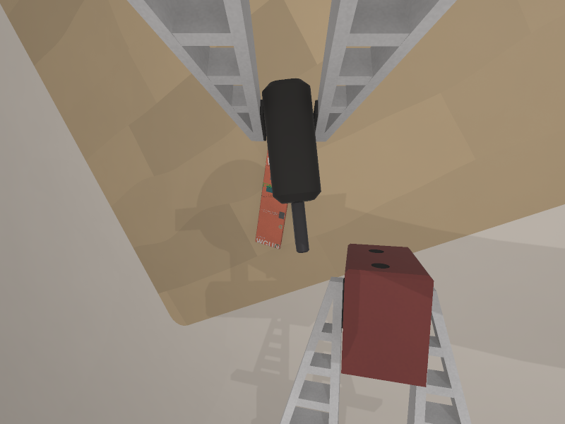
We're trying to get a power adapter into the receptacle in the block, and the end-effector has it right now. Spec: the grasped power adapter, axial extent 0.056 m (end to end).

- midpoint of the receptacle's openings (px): (378, 257)
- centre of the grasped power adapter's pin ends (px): (301, 248)
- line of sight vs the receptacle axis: 75 degrees
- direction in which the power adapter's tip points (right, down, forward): [0.10, 0.99, 0.01]
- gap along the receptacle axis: 1.4 mm
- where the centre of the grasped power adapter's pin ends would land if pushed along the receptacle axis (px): (301, 251)
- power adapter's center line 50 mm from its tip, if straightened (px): (304, 107)

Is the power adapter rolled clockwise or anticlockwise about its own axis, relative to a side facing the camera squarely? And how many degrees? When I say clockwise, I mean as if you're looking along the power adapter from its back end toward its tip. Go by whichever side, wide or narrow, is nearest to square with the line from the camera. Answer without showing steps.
anticlockwise, 2 degrees

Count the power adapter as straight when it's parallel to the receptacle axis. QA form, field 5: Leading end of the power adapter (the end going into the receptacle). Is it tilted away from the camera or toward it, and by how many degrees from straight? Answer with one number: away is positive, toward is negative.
-5°

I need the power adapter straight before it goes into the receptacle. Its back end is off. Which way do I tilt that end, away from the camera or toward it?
Toward the camera.

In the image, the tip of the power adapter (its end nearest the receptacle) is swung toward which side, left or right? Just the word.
right

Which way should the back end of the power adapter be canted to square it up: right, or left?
It should be canted right.

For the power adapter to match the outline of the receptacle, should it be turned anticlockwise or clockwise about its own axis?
clockwise

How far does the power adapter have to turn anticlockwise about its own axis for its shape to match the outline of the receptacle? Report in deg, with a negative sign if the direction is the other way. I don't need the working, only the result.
-13

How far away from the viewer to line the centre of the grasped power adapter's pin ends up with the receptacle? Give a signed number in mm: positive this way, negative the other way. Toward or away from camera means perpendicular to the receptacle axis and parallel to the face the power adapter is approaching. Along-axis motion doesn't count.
-1.9

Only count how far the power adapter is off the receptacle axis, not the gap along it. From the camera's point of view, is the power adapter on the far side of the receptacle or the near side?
The far side

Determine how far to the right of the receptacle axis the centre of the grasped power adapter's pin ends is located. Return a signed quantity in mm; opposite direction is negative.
-26.8

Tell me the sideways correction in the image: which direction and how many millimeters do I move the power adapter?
Right, 26.8 mm
